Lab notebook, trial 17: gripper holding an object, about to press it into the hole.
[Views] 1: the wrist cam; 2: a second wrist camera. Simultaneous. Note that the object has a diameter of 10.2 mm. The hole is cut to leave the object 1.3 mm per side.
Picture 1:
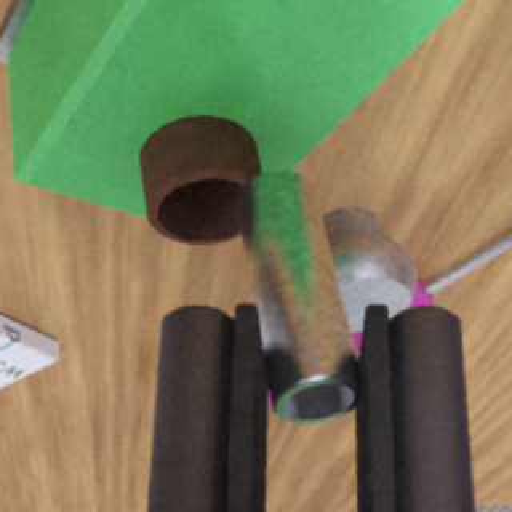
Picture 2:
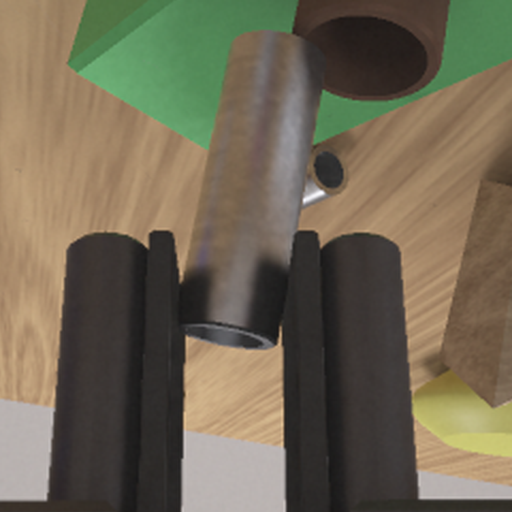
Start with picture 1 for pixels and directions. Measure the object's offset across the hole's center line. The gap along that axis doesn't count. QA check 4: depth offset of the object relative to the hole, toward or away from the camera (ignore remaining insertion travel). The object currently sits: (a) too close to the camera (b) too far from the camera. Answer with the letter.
a
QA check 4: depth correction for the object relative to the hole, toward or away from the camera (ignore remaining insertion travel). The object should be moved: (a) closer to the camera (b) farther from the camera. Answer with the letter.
b
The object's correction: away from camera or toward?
Away from the camera.
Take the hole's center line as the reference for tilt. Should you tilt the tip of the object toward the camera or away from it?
toward
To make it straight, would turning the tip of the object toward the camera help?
Yes
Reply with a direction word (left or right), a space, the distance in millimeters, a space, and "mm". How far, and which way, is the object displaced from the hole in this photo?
right 8.7 mm
